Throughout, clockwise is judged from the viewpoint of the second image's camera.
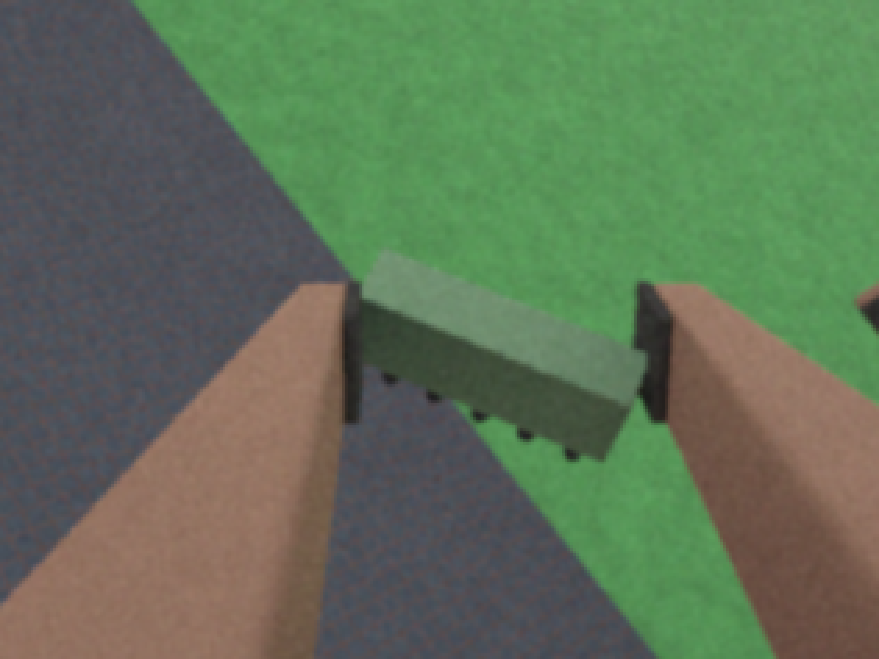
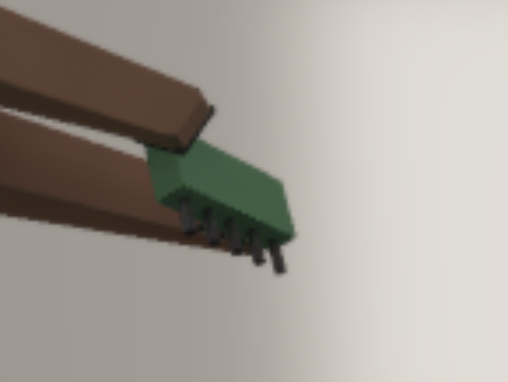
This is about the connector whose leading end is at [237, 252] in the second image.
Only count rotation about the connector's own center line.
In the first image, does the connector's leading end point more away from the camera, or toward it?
Away
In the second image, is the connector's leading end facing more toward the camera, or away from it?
Toward
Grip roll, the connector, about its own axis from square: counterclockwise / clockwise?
Counterclockwise
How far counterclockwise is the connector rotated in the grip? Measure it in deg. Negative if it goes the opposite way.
23
